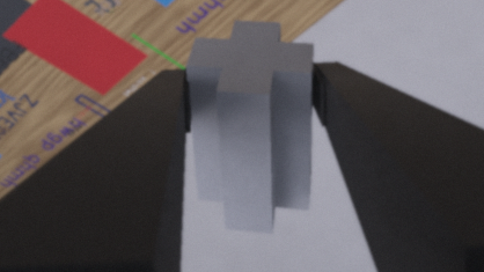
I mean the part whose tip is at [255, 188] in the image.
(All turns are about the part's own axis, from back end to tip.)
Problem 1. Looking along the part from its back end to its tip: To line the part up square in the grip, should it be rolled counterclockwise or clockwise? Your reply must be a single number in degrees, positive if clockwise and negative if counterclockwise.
-11
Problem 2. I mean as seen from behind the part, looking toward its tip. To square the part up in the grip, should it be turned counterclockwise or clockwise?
counterclockwise
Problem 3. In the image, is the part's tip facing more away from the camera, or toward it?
away
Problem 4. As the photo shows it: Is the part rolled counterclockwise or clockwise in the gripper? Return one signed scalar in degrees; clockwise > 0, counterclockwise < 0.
11
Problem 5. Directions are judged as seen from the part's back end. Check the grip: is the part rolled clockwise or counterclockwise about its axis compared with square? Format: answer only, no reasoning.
clockwise
